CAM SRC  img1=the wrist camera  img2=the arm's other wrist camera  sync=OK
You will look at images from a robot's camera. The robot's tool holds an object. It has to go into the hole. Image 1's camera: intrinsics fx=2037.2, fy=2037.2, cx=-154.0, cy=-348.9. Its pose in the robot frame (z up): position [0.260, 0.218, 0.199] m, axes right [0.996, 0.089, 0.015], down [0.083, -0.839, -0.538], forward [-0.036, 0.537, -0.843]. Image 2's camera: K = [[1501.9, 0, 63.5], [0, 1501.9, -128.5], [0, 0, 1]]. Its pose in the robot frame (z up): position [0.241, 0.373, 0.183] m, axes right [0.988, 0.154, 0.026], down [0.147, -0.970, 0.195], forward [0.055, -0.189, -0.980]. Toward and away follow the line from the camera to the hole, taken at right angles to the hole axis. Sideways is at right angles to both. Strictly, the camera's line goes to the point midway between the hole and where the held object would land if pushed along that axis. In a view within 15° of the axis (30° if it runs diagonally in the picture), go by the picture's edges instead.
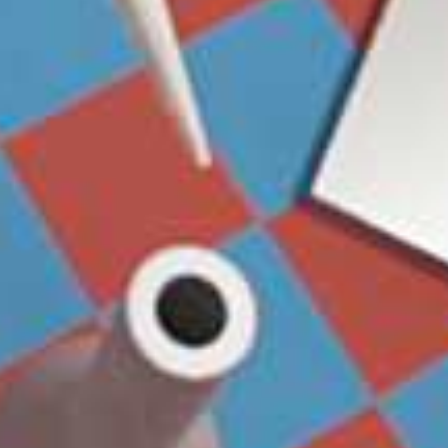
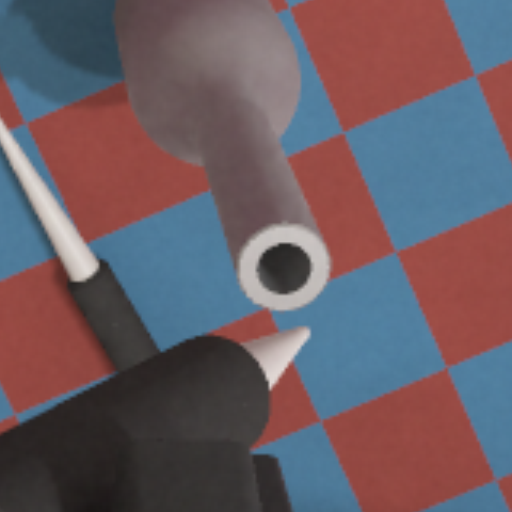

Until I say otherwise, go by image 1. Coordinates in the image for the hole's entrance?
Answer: (191,310)

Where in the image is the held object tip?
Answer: (201,160)

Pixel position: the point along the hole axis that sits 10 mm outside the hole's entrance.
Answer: (206,285)

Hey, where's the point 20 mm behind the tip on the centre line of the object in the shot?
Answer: (147,25)

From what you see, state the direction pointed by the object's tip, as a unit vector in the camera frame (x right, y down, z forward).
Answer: [0.34, 0.75, 0.56]

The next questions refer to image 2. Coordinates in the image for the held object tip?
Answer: (303,332)

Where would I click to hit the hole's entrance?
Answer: (284,268)

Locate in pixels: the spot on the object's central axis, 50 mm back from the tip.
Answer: (220,390)

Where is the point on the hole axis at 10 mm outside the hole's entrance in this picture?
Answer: (296,300)

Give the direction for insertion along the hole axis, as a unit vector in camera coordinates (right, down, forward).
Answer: [-0.03, -0.20, 0.98]

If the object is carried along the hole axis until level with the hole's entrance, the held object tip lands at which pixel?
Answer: (265,228)

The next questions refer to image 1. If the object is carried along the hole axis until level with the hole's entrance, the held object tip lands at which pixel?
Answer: (156,252)

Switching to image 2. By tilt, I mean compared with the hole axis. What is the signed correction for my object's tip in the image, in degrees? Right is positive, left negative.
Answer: -11°

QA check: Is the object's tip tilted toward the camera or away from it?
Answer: The tip is tilted 27° away from the camera.

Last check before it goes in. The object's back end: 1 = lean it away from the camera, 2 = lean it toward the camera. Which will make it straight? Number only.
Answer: 1

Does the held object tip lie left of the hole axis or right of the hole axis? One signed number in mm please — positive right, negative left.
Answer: -0.5

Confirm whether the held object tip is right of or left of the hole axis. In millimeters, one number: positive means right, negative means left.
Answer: -0.5

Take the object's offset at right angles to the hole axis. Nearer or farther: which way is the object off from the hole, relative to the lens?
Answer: Nearer

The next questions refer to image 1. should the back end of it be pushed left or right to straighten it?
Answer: right

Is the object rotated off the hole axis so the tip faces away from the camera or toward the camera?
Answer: toward

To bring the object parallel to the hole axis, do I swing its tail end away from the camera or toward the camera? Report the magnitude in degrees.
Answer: toward, 6°
